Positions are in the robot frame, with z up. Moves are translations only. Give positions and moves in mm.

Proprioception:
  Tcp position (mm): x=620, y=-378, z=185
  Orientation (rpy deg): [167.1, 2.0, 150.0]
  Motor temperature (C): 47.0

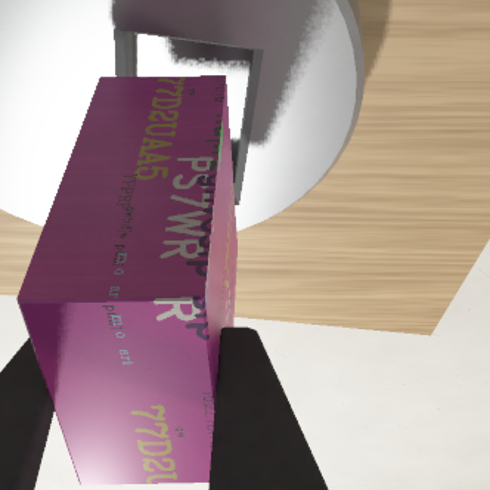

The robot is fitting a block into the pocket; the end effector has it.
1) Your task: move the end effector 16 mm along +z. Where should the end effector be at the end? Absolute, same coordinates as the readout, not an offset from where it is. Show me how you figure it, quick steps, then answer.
Now at x=620, y=-378, z=185
Move by x=0, y=0, z=16
x: 620 + 0 = 620
y: -378 + 0 = -378
z: 185 + 16 = 201
=> x=620, y=-378, z=201
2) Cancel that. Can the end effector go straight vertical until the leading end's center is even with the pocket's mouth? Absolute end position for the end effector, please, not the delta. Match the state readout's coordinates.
x=620, y=-378, z=172
